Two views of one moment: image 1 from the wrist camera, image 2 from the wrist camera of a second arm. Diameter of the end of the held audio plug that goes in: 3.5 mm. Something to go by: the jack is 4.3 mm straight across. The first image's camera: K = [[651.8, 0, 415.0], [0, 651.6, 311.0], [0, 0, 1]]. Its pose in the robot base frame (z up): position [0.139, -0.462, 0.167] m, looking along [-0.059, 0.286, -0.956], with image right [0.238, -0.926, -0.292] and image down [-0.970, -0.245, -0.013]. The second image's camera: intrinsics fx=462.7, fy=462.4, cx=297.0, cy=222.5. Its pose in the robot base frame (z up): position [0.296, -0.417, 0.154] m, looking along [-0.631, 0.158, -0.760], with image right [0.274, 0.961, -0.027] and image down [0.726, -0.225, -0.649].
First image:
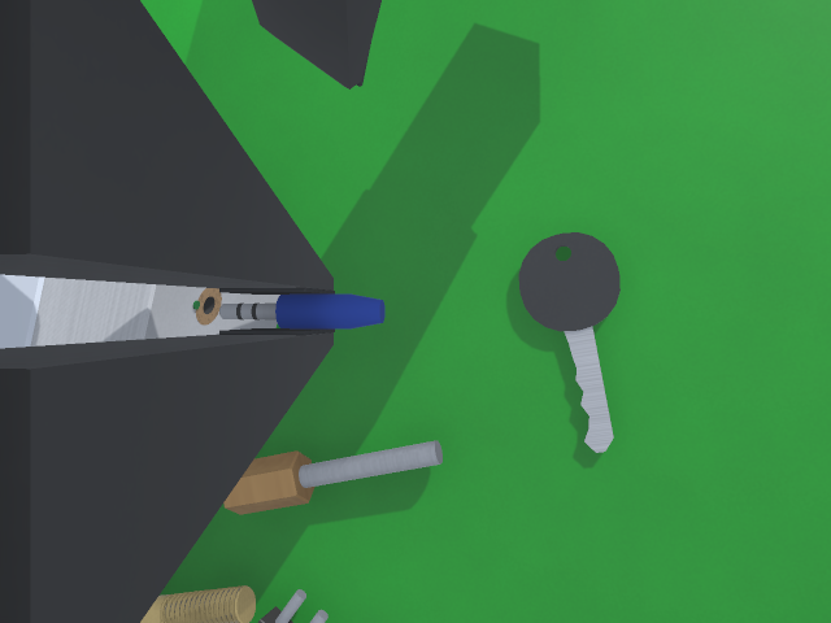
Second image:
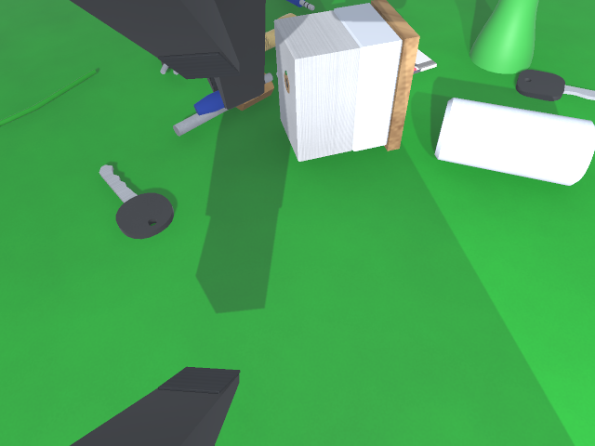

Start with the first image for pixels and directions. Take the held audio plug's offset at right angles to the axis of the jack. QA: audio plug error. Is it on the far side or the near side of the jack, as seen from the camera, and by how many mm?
Near side, 5 mm
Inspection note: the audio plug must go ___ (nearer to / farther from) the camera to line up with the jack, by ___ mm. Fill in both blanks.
Farther from, 5 mm
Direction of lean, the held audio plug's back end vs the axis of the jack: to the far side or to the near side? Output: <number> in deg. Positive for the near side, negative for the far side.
-4
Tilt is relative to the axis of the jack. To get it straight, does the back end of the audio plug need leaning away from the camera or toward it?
Toward the camera
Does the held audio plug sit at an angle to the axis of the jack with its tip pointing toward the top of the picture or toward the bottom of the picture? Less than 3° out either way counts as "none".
Down
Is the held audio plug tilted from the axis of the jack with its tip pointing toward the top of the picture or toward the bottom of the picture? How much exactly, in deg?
Down, 15°
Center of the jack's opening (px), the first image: [208, 305]
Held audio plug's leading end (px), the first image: [221, 311]
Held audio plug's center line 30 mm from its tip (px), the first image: [354, 311]
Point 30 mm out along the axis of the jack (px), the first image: [325, 339]
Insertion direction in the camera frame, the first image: [-0.93, -0.24, 0.29]
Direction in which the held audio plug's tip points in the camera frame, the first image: [-0.98, 0.00, 0.19]
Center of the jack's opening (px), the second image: [287, 82]
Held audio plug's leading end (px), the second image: [271, 76]
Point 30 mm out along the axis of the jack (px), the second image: [220, 95]
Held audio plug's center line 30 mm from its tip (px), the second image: [209, 104]
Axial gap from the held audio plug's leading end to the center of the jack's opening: 7 mm
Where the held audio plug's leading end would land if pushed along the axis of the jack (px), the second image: [286, 73]
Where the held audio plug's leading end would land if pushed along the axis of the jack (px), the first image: [196, 304]
